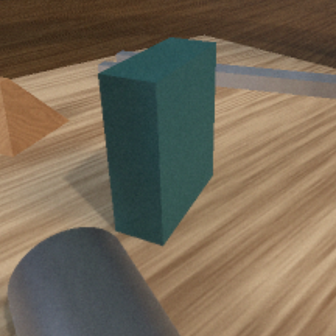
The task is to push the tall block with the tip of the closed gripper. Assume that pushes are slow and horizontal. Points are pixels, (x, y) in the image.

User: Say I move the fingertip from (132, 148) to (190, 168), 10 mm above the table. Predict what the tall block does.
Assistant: It slides, and turns clockwise by about 20° (seen from above).
